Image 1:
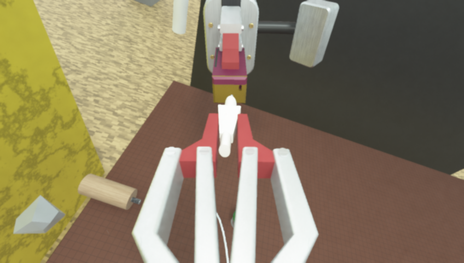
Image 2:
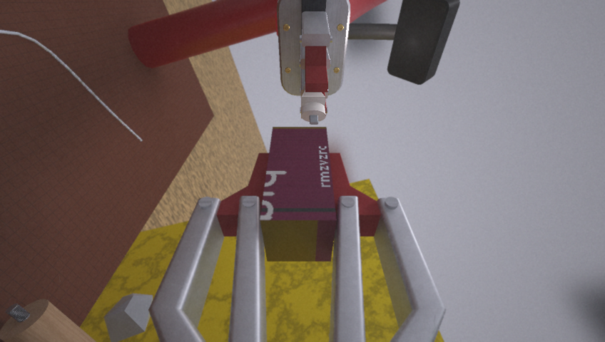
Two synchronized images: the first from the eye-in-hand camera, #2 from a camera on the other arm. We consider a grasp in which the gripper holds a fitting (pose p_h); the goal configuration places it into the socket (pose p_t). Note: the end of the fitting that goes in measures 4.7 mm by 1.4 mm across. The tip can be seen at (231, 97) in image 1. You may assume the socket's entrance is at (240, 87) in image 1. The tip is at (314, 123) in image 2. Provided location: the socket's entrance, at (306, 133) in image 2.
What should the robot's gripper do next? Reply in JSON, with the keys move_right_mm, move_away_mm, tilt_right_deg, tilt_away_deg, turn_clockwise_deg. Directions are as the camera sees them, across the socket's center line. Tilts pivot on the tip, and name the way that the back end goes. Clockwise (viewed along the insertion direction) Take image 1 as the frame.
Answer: {"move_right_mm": 6.3, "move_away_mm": 4.3, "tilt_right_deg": 4, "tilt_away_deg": 0, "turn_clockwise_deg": 0}

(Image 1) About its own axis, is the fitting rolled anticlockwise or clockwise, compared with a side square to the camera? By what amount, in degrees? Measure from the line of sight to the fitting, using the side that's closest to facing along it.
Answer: Unclear from this view: probably between 19.0° clockwise and 24.0° anticlockwise. A closer look or another angle would help.

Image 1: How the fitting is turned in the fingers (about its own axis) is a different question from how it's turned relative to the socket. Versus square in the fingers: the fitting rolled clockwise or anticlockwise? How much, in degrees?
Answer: Can't tell exactly from this view: somewhere between 12.0° clockwise and 16.0° anticlockwise. I'd look again from closer, or from another side.

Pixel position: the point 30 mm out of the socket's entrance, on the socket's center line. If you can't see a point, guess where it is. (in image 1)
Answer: (241, 113)

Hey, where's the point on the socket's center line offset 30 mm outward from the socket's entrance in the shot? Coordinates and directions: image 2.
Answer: (306, 100)

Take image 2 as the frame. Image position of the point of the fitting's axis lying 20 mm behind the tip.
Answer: (312, 106)

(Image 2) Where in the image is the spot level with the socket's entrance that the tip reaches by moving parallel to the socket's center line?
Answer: (315, 144)

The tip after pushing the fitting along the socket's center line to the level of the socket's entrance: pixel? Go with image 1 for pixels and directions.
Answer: (231, 83)
